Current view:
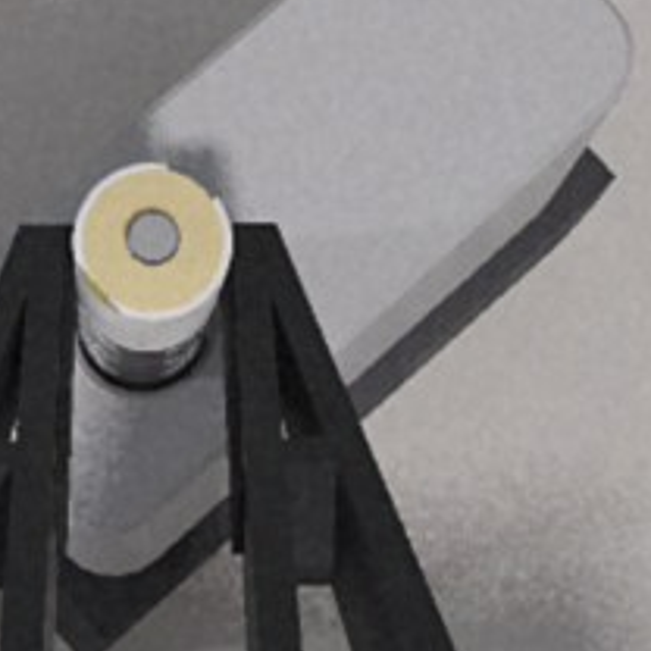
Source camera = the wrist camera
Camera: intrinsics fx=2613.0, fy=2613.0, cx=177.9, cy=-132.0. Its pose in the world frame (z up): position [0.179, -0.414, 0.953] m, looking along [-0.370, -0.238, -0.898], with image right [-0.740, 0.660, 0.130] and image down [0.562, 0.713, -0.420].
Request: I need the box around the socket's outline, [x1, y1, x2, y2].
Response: [75, 257, 209, 392]
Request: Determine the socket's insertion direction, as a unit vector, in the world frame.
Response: [-0.17, 0.00, -0.99]
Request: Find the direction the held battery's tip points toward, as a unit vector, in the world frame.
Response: [-0.17, -0.04, -0.98]
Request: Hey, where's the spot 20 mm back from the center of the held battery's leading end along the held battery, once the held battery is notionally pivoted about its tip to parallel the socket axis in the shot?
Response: (139, 277)
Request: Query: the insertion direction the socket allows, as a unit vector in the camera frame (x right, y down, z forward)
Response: [0.00, 0.32, 0.95]
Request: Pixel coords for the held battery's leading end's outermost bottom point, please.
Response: (142, 380)
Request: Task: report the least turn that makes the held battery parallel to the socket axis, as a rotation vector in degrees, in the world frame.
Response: [3, 0, 0]
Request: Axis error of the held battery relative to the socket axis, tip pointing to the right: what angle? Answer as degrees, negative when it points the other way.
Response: -1
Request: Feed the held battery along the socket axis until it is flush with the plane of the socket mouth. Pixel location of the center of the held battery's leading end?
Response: (142, 321)
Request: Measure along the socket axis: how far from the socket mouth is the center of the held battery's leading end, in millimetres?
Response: Hard to tell from nearly end-on: about 0 to 4 mm. A look from the side would settle it.
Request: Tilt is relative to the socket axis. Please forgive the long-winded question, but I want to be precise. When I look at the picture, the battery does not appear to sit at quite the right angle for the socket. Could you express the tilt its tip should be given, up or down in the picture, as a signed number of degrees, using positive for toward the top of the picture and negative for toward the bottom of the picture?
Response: -2°
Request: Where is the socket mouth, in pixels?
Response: (142, 324)
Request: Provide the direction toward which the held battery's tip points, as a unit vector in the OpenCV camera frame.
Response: [-0.03, 0.28, 0.96]
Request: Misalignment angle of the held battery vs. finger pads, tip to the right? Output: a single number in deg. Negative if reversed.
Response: -1
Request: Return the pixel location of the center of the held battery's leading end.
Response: (142, 318)
